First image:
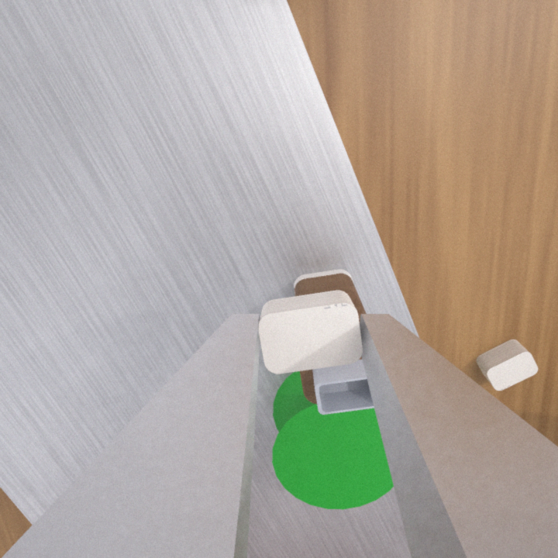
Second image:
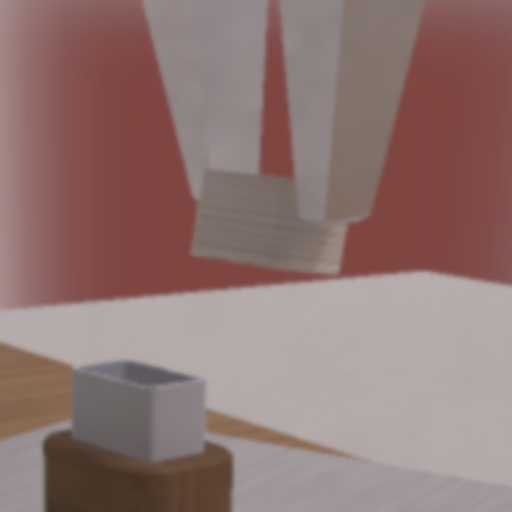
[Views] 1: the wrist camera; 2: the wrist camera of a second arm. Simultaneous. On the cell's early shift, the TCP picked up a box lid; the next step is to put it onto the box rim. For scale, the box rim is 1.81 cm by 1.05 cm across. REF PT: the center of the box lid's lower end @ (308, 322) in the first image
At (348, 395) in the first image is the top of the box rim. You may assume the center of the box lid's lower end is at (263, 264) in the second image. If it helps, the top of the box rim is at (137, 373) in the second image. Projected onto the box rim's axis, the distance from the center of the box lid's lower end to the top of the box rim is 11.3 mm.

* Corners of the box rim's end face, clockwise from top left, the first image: (314, 384), (378, 375), (381, 406), (319, 415)
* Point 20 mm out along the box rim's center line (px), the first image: (359, 444)
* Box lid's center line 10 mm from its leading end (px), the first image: (310, 335)
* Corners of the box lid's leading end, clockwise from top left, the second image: (182, 253), (247, 260), (346, 276), (281, 270)
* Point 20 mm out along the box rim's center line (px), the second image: (139, 220)
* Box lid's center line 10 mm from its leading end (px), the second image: (274, 195)
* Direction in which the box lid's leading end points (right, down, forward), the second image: [-0.13, 0.95, 0.28]
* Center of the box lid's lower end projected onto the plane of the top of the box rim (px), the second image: (260, 341)
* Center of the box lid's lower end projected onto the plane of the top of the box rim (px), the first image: (306, 303)

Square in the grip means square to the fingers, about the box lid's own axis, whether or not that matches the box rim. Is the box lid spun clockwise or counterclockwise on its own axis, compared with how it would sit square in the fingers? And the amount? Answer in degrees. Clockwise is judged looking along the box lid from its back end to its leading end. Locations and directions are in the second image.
9° counterclockwise

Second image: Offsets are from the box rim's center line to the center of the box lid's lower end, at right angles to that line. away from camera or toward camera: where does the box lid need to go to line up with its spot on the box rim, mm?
toward camera, 26 mm

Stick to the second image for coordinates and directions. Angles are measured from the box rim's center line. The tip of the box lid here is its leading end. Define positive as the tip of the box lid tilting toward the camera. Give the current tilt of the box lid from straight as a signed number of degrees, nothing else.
5

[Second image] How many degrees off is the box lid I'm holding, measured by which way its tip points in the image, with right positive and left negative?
-7°

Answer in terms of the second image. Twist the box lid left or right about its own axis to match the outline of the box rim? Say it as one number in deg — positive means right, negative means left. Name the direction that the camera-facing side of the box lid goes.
0
